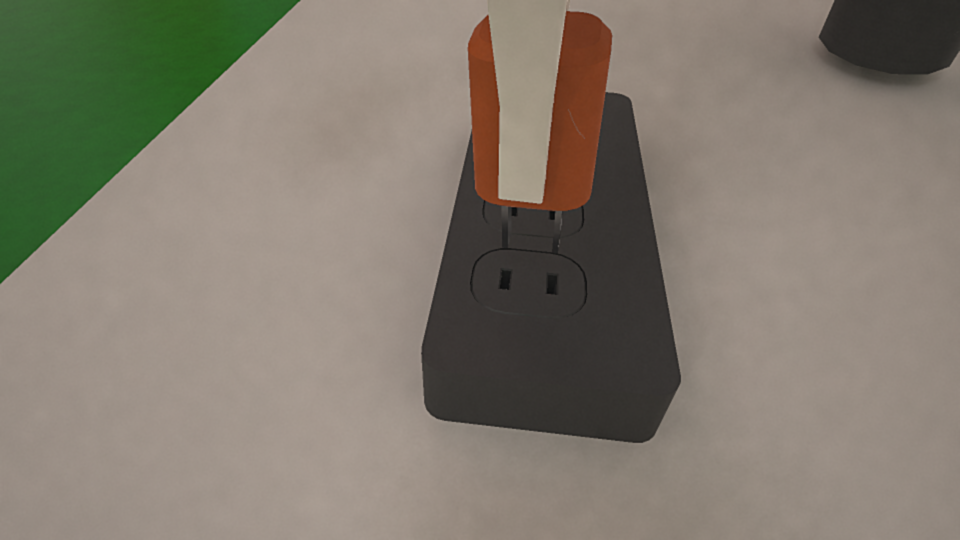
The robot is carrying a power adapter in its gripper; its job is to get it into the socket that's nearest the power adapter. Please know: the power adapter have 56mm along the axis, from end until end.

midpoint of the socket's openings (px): (528,281)
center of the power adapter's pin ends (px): (531,242)
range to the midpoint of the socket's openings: 15.3 cm
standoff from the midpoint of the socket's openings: 13 mm
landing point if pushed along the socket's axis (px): (526,278)
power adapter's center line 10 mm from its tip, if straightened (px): (535,212)

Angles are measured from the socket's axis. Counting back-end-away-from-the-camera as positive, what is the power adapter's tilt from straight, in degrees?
-4 degrees

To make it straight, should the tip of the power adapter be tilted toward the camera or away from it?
The tip should be tilted 4° toward the camera.

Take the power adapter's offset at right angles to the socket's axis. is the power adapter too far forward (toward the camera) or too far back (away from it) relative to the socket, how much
too far back, 1 mm

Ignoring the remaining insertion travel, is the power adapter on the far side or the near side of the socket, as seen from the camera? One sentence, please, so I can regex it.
It is on the far side.

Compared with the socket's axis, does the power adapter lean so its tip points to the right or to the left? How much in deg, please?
right, 4 deg

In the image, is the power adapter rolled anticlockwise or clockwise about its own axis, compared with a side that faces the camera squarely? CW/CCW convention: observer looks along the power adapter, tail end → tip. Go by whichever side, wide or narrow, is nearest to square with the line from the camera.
clockwise

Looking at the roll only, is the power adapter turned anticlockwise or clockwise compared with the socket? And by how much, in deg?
clockwise, 5 deg

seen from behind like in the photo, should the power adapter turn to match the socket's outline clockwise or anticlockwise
anticlockwise
